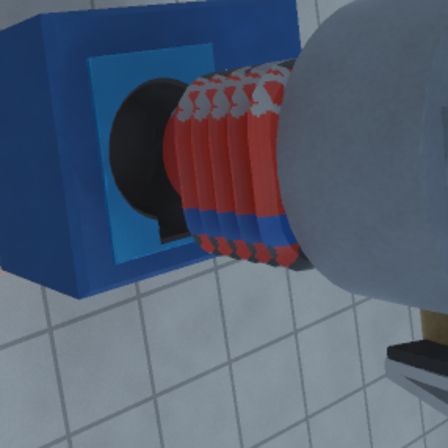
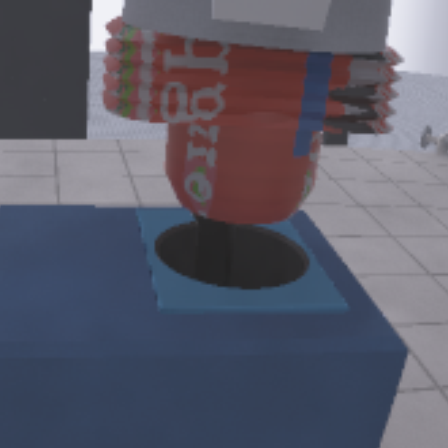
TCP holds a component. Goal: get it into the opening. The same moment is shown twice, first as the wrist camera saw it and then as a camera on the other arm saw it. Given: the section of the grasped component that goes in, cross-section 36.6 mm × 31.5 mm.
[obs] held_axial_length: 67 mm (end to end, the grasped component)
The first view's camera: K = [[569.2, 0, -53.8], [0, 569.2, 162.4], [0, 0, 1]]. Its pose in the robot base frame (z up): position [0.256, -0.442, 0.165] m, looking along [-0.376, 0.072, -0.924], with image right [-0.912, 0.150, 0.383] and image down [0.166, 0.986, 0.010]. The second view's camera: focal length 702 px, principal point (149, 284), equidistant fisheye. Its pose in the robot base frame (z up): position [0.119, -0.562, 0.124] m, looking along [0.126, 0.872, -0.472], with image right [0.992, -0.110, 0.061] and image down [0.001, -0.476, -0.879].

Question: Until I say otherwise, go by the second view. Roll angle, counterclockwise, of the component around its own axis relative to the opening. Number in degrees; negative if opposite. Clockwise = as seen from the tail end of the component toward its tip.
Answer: 0
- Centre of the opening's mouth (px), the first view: (166, 149)
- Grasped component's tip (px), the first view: (208, 149)
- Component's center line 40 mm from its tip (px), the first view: (416, 146)
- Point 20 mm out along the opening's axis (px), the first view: (238, 148)
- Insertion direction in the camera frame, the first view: [-0.38, -0.01, 0.92]
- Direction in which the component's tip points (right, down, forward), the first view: [-0.38, -0.01, 0.92]
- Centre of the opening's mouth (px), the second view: (232, 251)
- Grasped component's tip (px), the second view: (236, 200)
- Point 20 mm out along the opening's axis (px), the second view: (242, 163)
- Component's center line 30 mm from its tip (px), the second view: (252, 59)
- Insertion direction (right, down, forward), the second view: [-0.06, 0.88, 0.47]
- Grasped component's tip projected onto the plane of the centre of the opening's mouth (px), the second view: (230, 250)
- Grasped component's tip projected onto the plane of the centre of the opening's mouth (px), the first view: (168, 149)
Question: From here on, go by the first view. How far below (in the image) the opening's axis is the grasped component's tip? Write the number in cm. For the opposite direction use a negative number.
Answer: 0.0
